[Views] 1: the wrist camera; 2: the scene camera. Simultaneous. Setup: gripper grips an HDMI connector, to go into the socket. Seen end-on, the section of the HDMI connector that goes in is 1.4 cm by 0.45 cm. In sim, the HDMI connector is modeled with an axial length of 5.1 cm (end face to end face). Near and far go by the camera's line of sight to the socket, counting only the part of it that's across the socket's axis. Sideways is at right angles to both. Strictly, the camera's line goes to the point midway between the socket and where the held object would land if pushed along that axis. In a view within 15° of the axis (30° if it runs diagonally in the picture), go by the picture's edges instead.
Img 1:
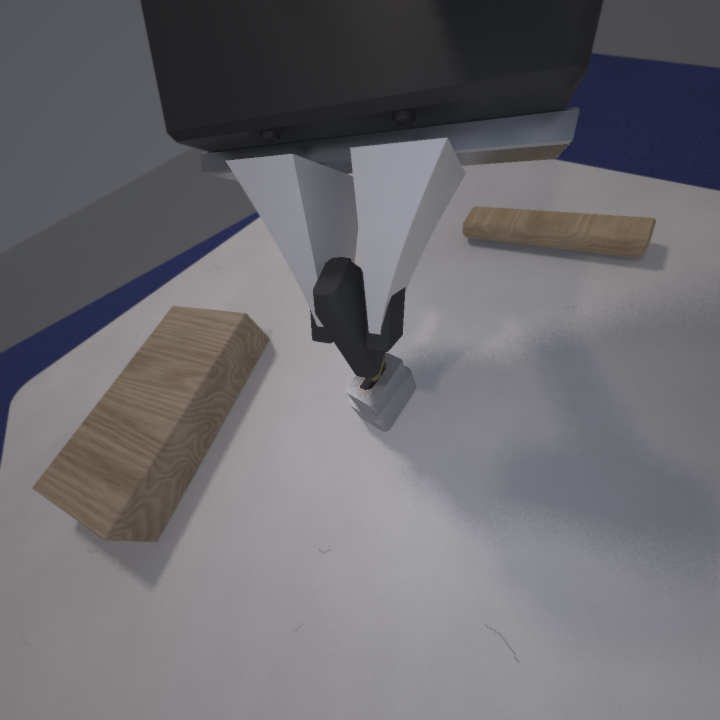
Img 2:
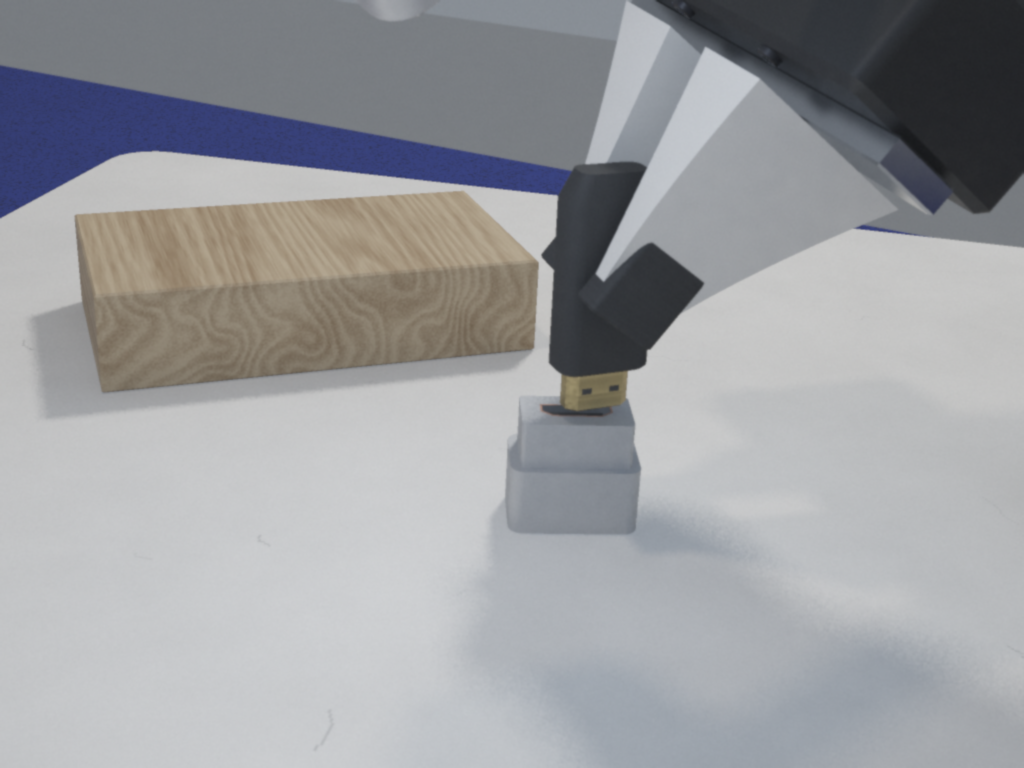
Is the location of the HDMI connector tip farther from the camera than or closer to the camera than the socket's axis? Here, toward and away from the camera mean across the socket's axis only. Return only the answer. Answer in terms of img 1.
Farther
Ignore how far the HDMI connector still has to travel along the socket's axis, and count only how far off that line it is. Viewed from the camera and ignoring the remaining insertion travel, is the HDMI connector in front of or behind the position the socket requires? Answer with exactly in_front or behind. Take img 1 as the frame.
behind
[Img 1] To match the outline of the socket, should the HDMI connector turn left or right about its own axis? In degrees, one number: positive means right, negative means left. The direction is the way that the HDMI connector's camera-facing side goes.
-18
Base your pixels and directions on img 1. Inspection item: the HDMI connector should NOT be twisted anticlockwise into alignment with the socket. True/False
True
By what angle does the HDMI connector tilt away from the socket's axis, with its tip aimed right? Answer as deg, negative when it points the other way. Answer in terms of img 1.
1
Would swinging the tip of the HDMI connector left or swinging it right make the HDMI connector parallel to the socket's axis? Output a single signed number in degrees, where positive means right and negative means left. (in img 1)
-1
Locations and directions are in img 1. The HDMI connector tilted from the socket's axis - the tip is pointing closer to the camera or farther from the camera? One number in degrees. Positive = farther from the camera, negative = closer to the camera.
0
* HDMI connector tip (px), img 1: (377, 366)
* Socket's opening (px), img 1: (373, 375)
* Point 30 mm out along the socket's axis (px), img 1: (350, 332)
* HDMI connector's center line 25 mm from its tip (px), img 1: (359, 330)
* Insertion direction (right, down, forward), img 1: [0.30, 0.53, 0.79]
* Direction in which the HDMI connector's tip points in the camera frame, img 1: [0.31, 0.53, 0.79]
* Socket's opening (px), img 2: (576, 410)
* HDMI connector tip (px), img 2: (594, 404)
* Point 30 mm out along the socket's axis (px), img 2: (586, 275)
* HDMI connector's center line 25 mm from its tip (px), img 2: (602, 291)
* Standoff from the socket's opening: 1.5 mm
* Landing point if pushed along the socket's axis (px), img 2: (594, 410)
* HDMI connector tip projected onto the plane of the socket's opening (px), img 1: (378, 368)
